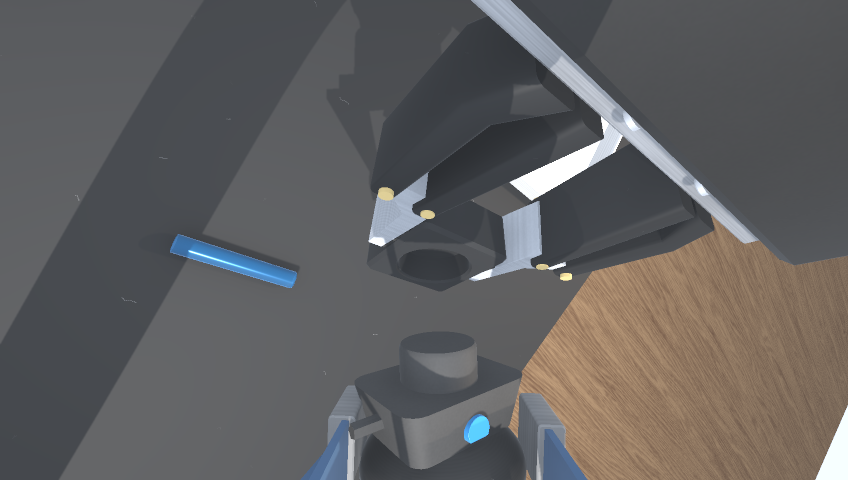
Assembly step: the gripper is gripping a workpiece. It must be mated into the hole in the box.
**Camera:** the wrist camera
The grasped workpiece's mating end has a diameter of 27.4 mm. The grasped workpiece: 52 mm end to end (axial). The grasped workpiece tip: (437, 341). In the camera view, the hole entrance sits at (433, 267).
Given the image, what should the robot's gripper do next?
Swing the workpiece's back end 3° to the left and 32° nearer to the camera, pivoting on its leading end. Shift the workpiece 2.1 mm to the left and 8.9 mm further from the camera. Then slide it straight in.
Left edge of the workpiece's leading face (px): (400, 342)
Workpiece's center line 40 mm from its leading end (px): (441, 454)
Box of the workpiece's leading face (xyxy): [400, 331, 474, 353]
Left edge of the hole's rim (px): (398, 266)
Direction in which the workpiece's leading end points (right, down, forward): [-0.04, -1.00, -0.01]
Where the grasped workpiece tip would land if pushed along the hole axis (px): (439, 257)
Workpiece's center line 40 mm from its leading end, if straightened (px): (434, 477)
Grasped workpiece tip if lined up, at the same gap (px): (431, 347)
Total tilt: 32°
